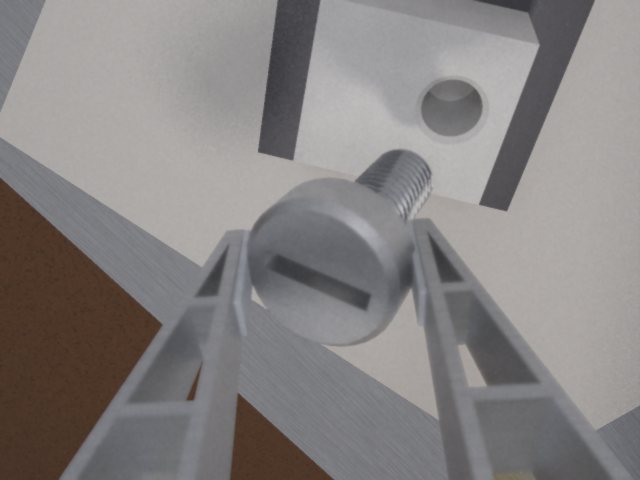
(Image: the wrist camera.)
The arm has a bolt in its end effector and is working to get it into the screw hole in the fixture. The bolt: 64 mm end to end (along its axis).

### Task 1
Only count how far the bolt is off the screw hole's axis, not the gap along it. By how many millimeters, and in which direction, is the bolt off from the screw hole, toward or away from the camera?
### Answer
8 mm away from the camera
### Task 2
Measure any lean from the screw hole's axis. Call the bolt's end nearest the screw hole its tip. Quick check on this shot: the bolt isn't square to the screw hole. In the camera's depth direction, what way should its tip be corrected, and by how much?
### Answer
Toward the camera, 6°
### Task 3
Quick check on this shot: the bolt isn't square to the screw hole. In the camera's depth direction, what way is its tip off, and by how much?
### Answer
Away from the camera, 6°
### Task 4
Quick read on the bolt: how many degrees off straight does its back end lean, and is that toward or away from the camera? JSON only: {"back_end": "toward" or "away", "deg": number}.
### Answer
{"back_end": "toward", "deg": 6}
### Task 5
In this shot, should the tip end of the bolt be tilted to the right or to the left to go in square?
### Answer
It should be tilted to the left.
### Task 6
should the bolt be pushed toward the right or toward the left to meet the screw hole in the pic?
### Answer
toward the right
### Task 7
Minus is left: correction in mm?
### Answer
14 mm
